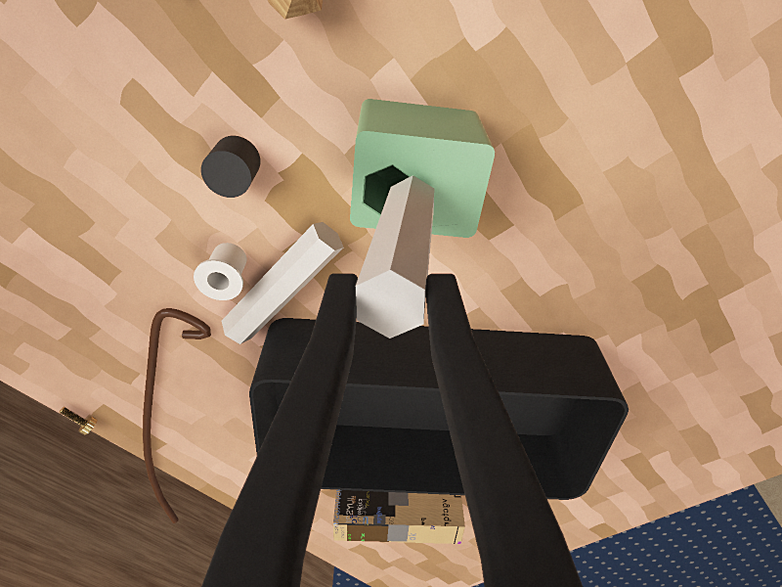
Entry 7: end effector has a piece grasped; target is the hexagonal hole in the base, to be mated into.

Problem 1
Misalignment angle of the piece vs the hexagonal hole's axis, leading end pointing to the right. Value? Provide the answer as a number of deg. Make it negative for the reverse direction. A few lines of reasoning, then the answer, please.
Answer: Leading end at [412, 199]
50 mm back along its center line: [403, 239]
If it were straight, that would be at [416, 254]
The difference has a component of 12.0 px to the left
At about 2.5 px/mm, that's 12.0 / 2.5 = 4.8 mm
Its rear end leans asin(4.8 / 50) = 6° that way, so its leading end points to the right
Answer: +6

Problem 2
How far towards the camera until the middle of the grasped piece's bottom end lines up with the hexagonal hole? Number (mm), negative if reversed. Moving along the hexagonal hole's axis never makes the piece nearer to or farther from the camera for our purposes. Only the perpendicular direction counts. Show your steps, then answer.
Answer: Leading end at [412, 199], hexagonal hole at [389, 192]
Gap along the axis ≈ 5.0 mm
Pushed straight in, it lands at [412, 195]
Its miss has a component of 3.5 px further from the camera
Scale that way ≈ 1.88 px/mm
Offset = 3.5 / 1.88 = 1.9 mm
Answer: +1.9

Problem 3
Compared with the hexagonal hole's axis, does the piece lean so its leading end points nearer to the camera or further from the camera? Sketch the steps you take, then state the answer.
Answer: Leading end at [412, 199]
50 mm back along its center line: [403, 239]
If it were straight, that would be at [416, 254]
The difference has a component of 14.3 px nearer to the camera
At about 2.16 px/mm, that's 14.3 / 2.16 = 6.6 mm
Its rear end leans asin(6.6 / 50) = 8° that way, so its leading end points further from the camera
Answer: Further

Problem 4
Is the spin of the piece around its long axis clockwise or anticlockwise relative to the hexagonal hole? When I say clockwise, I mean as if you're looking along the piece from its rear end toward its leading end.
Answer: Anticlockwise

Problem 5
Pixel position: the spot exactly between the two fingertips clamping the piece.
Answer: [392, 286]

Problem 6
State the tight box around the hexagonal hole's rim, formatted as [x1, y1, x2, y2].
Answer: [363, 167, 415, 217]

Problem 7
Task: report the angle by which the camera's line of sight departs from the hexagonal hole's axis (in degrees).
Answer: 25°

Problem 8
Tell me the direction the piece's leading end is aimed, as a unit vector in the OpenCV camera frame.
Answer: [0.10, -0.47, 0.88]
